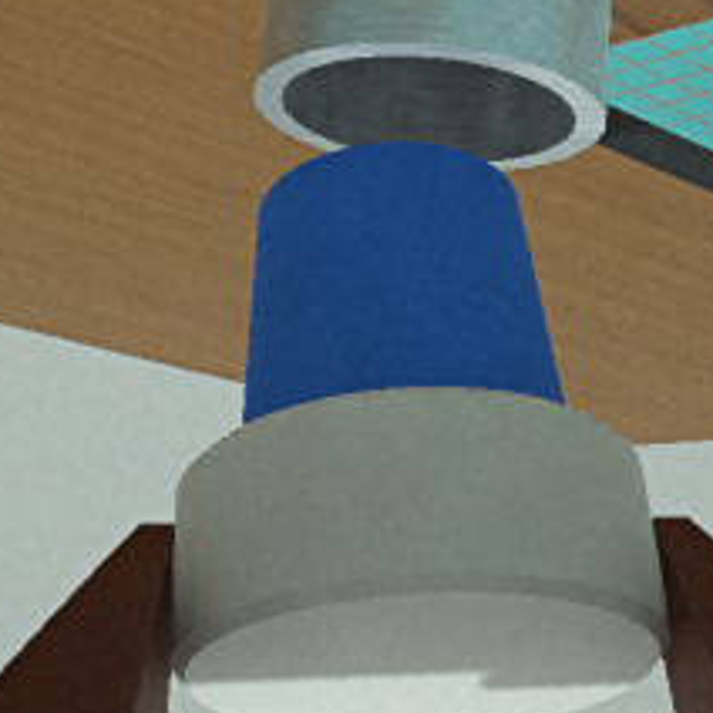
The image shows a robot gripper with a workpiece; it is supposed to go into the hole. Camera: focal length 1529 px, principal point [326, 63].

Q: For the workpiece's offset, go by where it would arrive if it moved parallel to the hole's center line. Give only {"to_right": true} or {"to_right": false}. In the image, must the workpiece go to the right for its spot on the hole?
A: {"to_right": true}
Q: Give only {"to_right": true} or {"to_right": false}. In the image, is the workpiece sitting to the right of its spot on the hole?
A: {"to_right": false}
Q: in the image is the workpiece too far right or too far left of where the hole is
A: too far left
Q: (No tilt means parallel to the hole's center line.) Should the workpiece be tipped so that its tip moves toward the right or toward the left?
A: Its tip should move toward the right.
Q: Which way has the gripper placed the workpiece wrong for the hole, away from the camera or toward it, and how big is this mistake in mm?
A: Away from the camera, 1.6 mm.
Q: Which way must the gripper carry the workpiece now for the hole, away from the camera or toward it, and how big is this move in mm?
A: Toward the camera, 1.6 mm.
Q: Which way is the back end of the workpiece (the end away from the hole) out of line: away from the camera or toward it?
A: Toward it
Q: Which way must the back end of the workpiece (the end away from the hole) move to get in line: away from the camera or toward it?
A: Away from the camera
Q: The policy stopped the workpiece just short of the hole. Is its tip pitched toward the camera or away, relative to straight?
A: Its tip is pitched away from the camera.
